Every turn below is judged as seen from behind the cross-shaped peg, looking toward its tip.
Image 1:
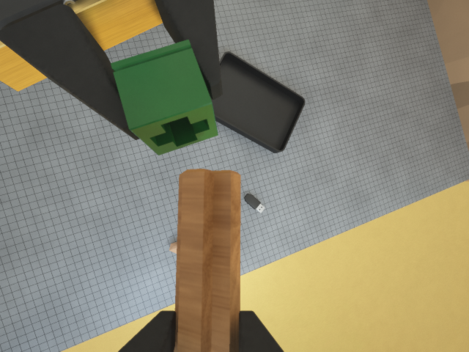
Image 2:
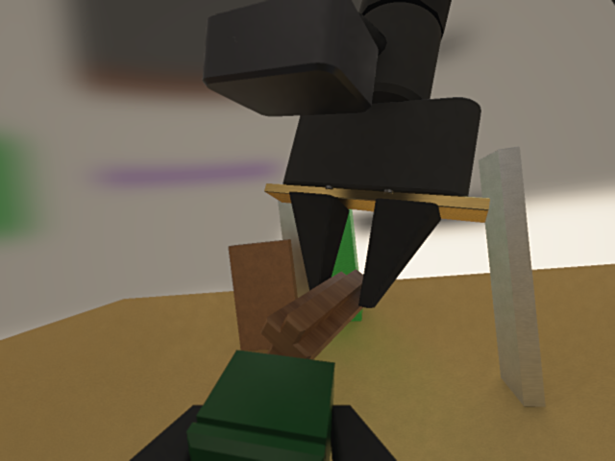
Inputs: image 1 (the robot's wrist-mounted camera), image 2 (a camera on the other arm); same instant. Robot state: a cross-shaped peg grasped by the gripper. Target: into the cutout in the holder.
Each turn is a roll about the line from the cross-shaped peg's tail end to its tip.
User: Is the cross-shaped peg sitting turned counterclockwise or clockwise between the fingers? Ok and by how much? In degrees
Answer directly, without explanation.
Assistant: 25 deg counterclockwise

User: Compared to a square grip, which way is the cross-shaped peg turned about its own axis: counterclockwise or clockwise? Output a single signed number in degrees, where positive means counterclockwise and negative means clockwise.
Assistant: 25
